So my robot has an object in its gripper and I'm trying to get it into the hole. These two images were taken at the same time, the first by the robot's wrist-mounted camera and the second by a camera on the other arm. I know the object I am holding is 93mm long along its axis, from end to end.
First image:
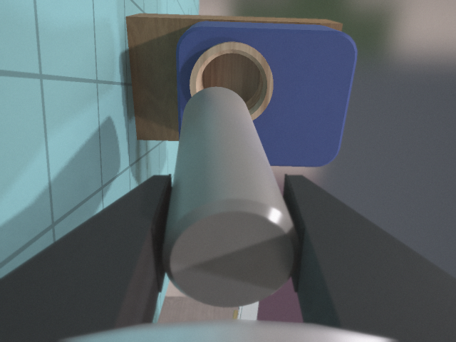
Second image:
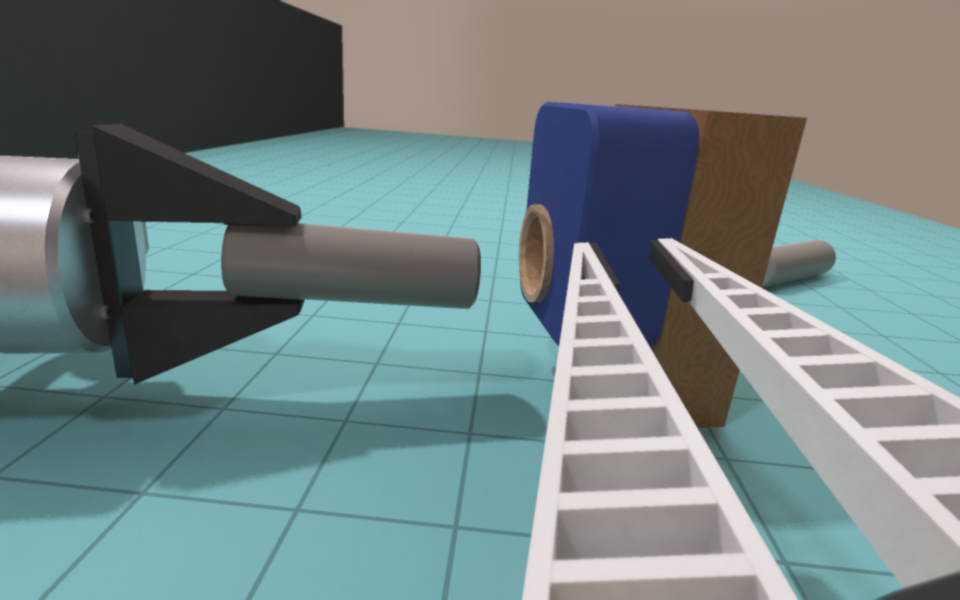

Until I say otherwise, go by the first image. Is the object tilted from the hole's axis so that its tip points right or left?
Left

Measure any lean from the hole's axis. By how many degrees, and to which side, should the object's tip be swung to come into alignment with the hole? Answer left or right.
4 degrees, right

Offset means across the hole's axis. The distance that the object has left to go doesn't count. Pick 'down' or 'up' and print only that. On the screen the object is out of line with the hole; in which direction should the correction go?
up

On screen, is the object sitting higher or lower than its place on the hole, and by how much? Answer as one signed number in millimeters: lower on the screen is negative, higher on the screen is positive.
-8 mm

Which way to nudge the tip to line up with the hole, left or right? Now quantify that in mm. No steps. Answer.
Right, 7 mm

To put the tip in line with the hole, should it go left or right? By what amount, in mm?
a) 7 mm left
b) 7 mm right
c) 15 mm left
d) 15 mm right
b

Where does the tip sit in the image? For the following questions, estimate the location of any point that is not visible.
(216, 118)

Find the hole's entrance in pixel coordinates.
(231, 86)

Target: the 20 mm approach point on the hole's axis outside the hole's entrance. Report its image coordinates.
(231, 97)

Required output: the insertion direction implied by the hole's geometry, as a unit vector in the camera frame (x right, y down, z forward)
[0.00, -0.45, 0.89]

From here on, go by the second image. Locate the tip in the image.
(474, 274)

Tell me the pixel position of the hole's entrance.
(531, 253)

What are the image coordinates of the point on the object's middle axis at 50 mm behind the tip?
(348, 264)

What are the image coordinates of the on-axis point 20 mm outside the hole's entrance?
(485, 252)

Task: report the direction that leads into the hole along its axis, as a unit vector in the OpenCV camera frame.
[0.98, 0.00, 0.19]

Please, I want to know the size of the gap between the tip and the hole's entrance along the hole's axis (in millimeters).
26 mm

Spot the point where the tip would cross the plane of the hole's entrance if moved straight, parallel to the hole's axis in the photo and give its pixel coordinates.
(534, 274)

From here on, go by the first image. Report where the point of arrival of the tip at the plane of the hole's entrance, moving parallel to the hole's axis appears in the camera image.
(217, 102)
